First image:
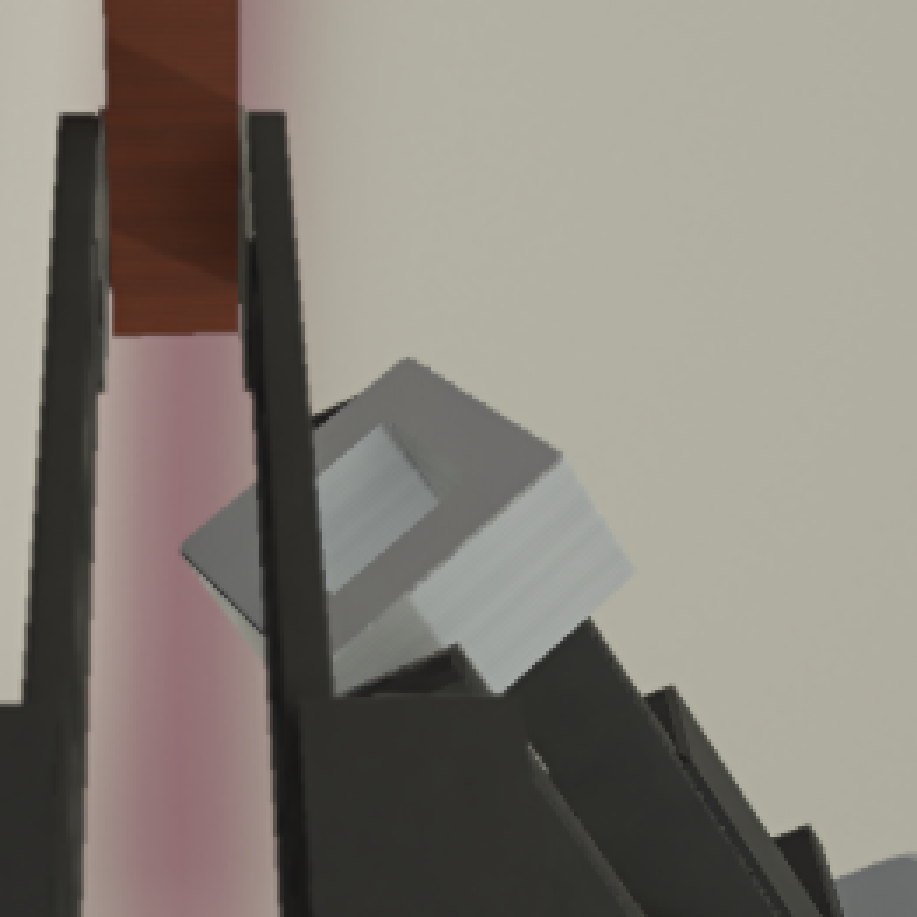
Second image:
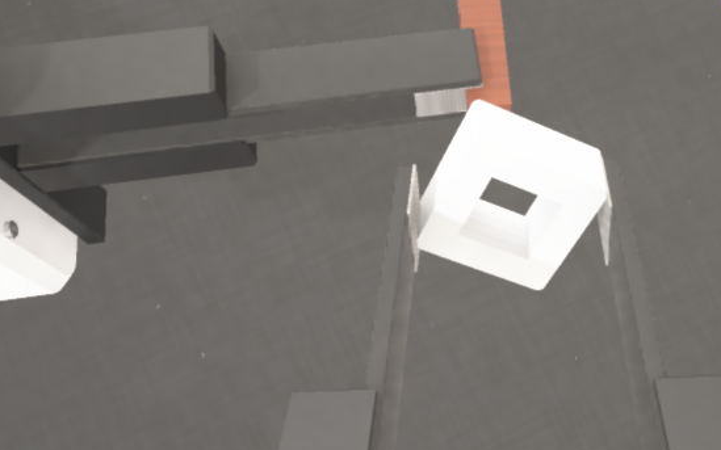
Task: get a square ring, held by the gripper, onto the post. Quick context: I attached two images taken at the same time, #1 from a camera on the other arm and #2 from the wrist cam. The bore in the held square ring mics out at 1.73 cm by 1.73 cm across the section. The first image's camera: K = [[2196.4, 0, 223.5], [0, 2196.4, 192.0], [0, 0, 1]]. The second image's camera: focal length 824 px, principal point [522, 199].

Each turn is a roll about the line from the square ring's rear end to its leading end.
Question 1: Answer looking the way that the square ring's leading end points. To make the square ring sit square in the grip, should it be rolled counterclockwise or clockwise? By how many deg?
28° counterclockwise

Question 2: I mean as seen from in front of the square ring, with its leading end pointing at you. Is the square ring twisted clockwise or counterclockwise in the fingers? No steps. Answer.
counterclockwise
